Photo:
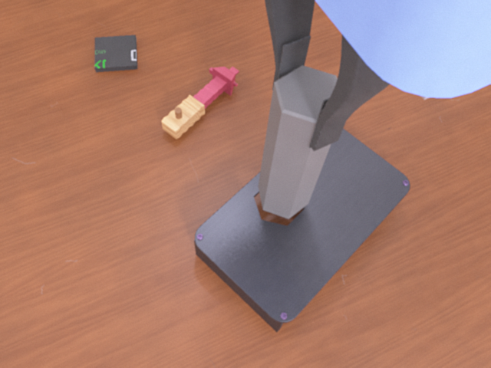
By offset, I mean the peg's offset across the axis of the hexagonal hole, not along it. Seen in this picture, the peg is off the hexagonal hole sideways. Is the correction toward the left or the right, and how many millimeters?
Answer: Toward the left, 1.3 mm
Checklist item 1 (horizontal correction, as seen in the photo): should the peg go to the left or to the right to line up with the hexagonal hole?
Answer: Left
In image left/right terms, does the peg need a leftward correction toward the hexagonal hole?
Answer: Yes
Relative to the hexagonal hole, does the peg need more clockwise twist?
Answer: No.
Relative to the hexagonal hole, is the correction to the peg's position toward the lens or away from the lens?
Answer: Toward the lens
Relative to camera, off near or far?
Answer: Far
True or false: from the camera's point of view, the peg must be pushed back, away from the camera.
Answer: False
